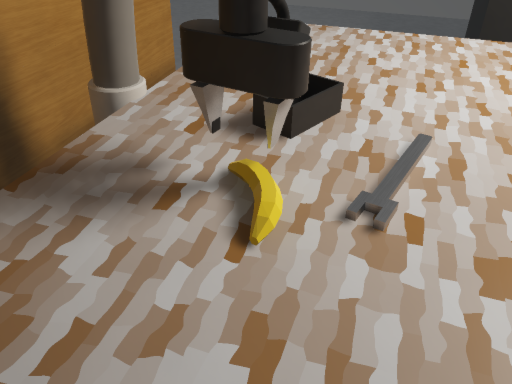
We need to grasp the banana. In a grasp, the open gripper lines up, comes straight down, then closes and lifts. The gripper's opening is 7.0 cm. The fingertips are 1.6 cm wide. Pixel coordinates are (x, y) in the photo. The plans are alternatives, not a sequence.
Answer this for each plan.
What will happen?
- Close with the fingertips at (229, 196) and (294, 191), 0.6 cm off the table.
It's held firmly, and lifts cleanly.
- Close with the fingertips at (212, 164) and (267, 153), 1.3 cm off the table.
It slips out of the fingers as they lift.
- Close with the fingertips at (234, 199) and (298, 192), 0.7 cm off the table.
It's held firmly, and lifts cleanly.
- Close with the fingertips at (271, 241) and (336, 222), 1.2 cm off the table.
The fingers miss it, and close on air.
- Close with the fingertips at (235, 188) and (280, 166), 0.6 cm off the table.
It's held firmly, and lifts cleanly.
